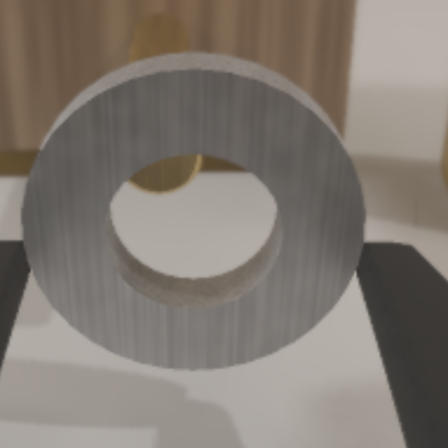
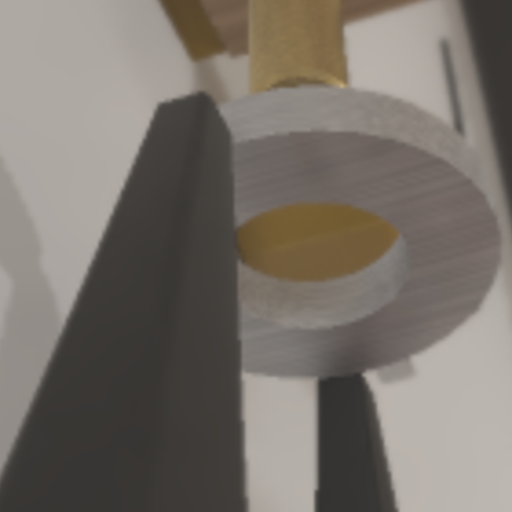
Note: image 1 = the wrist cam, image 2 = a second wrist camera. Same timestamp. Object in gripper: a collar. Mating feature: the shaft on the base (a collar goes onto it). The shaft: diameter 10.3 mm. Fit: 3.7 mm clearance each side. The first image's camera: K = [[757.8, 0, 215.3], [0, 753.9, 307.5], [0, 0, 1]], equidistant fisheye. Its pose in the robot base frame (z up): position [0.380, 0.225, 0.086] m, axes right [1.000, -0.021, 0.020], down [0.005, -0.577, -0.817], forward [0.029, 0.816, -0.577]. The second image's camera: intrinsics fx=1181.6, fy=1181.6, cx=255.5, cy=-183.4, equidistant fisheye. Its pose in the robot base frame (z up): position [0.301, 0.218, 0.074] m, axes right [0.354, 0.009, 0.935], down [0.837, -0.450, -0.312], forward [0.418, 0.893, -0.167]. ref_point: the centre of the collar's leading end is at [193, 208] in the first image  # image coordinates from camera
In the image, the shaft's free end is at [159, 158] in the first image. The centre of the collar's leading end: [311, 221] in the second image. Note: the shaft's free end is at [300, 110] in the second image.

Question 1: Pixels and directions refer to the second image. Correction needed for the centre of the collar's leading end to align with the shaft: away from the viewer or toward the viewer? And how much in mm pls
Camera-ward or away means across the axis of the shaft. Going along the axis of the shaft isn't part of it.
toward, 3.7 mm

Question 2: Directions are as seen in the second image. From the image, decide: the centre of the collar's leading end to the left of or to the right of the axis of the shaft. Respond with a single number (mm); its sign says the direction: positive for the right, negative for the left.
0.4

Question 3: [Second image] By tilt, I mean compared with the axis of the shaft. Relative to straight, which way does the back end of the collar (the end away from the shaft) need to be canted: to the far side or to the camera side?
Far side
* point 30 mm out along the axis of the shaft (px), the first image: [159, 302]
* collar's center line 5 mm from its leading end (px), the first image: [193, 231]
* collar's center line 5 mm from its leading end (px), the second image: [312, 260]
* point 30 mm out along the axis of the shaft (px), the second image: [312, 357]
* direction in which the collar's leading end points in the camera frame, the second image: [0.00, -0.45, 0.89]
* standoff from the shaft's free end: 11.7 mm
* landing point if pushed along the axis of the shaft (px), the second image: [306, 136]
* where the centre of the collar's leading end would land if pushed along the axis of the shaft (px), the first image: [189, 163]

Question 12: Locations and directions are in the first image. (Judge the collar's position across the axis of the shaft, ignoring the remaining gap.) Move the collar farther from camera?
No

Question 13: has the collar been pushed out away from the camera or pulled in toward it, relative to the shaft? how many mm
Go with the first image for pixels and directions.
pushed out away from the camera, 0.8 mm

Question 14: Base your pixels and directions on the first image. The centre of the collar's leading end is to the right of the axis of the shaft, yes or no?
yes

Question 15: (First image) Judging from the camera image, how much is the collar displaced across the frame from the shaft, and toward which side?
3.6 mm toward the right

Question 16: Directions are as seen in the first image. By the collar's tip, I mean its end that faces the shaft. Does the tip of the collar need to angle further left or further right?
Further left

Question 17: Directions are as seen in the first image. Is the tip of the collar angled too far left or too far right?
Too far right
